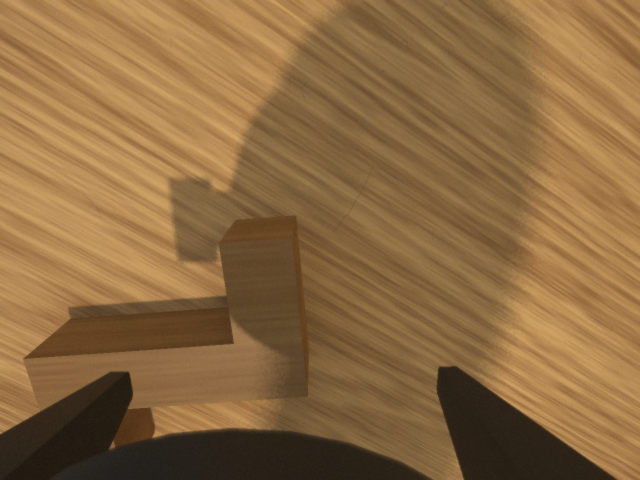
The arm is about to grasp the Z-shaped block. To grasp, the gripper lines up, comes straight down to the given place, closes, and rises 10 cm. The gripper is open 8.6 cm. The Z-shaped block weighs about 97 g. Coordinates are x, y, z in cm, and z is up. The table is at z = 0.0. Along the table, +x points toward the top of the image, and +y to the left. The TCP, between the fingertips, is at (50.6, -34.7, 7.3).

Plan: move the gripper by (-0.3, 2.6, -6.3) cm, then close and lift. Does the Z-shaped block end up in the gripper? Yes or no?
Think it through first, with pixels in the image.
Open fingertips: (133, 297) and (334, 294)
Their height above the table: 1.0 cm
Way in: clear.
The fingers overlap it by 2.3 cm from their tips.
Width at the pads: 2.7 cm
Once gripped, the pads press on it head-on.
Weight: about 97 g
Center of mass: (180, 354), 4.7 cm horizontally from the middle of where it's gripped
The pads can hold that.
Answer: Yes

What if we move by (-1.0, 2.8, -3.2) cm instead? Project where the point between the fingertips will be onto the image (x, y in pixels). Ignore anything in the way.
(212, 349)
